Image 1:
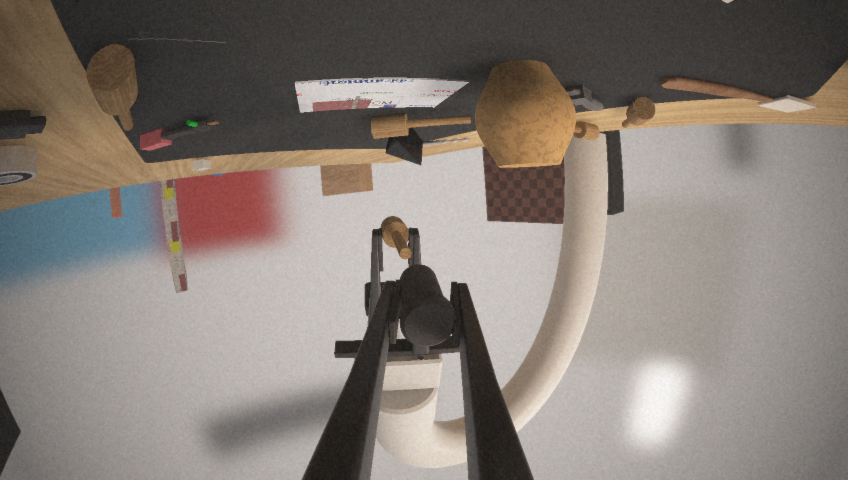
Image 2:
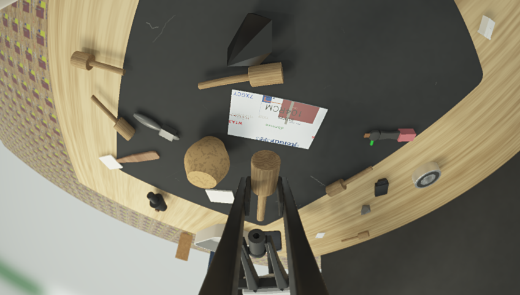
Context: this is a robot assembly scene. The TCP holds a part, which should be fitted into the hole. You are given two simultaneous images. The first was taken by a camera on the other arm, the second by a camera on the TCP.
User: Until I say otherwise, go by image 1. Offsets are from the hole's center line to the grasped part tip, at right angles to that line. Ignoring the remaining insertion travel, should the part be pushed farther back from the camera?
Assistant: Yes.
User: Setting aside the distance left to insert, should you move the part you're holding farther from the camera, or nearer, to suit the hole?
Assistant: Farther
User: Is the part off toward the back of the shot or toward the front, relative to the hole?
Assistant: Toward the front
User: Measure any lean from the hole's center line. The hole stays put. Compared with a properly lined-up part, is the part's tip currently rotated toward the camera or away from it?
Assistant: The tip is rotated 5° toward the camera.
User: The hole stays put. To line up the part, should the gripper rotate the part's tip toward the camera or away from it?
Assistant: Rotate the tip 5° away from the camera.
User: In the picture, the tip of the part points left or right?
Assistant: right
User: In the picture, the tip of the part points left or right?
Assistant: right
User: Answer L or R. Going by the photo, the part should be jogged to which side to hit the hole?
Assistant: R
